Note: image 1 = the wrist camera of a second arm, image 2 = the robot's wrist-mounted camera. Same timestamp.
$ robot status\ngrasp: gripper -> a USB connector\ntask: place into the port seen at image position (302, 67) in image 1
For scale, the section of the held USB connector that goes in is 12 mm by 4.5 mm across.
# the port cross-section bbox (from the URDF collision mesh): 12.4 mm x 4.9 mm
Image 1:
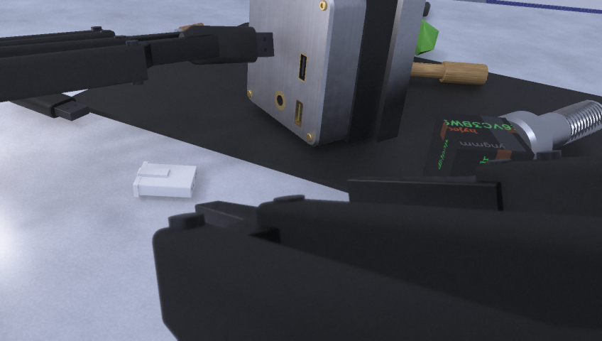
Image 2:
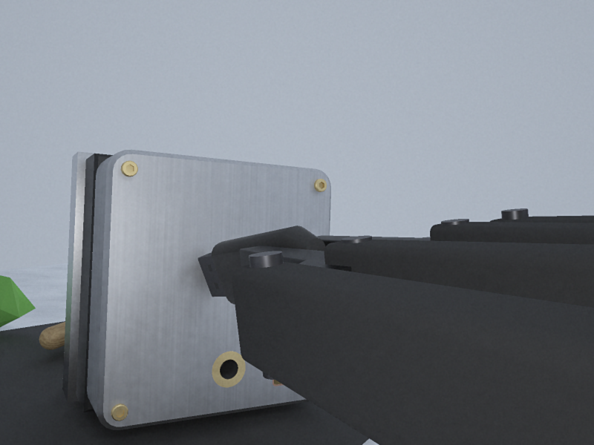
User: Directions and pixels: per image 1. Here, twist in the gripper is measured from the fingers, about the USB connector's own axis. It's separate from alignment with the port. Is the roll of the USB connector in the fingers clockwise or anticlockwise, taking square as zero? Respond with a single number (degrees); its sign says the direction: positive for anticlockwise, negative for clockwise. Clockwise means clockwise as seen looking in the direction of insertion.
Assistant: 12
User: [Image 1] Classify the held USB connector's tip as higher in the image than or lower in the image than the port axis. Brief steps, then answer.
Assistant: Tip at (271,44), port at (302,67)
Gap along the axis ≈ 2.6 mm
Pushed straight in, it lands at (275,44)
Its miss has a component of 27.0 px toward the top of the picture
Scale that way ≈ 2.04 px/mm
Offset = 27.0 / 2.04 = 13.2 mm
Answer: Higher
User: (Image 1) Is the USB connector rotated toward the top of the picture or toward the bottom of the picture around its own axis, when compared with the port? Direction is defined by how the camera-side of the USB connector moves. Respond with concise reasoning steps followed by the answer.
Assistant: Across its tip, its midline runs from (270,32) to (271,56)
Matched to the port, that would run from (273,33) to (269,56)
So it's rolled about 21° toward the top of the picture
Answer: Up
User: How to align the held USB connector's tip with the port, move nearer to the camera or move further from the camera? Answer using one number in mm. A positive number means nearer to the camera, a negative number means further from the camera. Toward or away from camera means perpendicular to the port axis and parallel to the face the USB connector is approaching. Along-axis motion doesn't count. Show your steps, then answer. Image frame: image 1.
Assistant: Image 1: tip at (271,44), port at (302,67)
Image 2: tip at (211,274), port at (284,285)
Let g be the gap along the axis, d the offset away from image 1's camera, and s the offset downward in image 1
s ≈ -13.2 mm
In image 1 it looks 14.4 mm out along the axis: 0.83 g + 0.56 d + 0.02 s = 14.4
In image 2 it looks -21.3 mm out along the axis: 0.48 g - 0.72 d + 0.5 s = -21.3
Solving: g = 2.7 mm, d = 22.2 mm
Answer: 22.2
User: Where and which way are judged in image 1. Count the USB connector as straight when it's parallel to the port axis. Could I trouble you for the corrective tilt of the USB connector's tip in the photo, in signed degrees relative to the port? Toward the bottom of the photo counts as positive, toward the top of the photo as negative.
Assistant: -5°
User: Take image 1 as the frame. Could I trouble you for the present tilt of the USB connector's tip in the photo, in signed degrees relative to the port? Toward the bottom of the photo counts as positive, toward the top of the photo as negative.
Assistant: +5°
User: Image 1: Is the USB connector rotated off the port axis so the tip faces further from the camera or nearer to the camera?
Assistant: Further
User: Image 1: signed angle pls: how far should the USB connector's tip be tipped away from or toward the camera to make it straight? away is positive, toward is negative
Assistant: -8°
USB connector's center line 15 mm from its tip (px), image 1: (247,44)
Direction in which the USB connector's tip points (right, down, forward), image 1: [0.74, -0.17, 0.65]
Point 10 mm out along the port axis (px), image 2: (300,289)
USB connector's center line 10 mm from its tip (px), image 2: (227,273)
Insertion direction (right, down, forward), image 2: [-0.49, 0.00, 0.87]
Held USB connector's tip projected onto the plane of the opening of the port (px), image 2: (207,273)
